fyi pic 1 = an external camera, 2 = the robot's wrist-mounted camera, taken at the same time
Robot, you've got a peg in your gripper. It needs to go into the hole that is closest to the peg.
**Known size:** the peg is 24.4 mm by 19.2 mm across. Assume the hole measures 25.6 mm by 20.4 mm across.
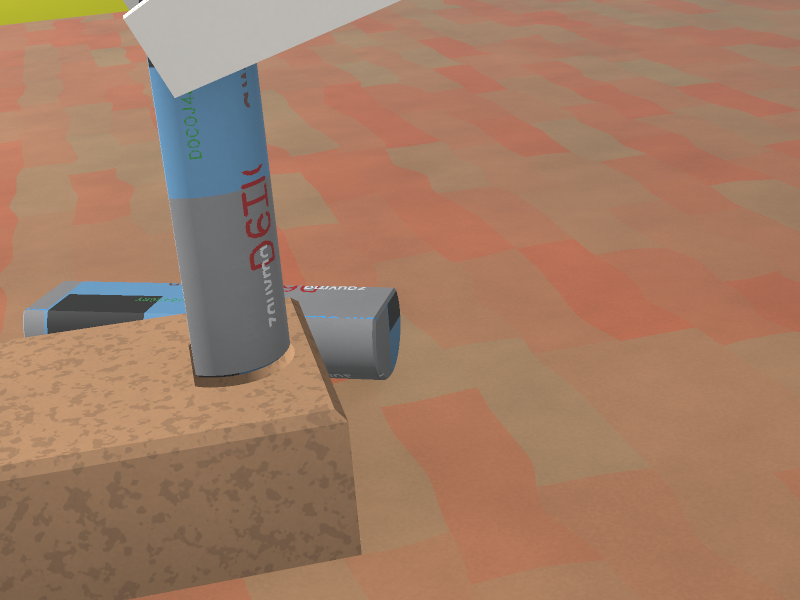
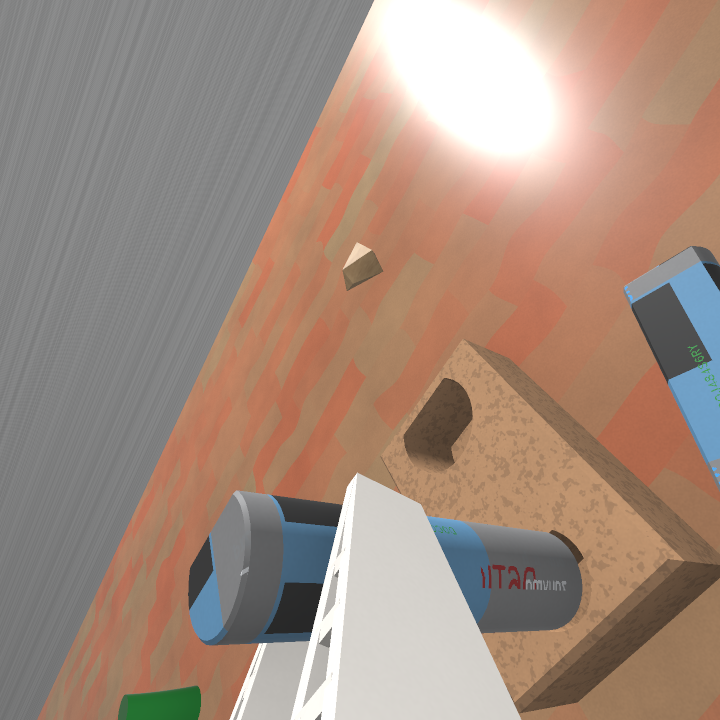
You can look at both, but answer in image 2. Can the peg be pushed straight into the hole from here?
Yes. It's lined up and straight, so push it straight in.

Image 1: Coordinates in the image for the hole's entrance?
(230, 358)

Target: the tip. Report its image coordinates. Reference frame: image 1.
(228, 351)

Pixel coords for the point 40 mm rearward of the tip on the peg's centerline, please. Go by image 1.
(200, 154)

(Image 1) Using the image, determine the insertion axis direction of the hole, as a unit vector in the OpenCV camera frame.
[0.07, 0.93, 0.37]

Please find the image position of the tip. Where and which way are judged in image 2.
(540, 578)

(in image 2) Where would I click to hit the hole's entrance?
(545, 578)

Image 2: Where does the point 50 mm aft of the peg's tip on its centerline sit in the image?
(401, 571)

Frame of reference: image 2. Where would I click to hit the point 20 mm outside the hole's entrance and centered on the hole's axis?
(498, 575)

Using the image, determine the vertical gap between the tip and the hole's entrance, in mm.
1.7 mm

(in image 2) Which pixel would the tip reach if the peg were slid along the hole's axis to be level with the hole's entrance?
(544, 578)

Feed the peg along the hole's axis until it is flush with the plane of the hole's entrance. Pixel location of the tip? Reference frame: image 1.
(229, 359)
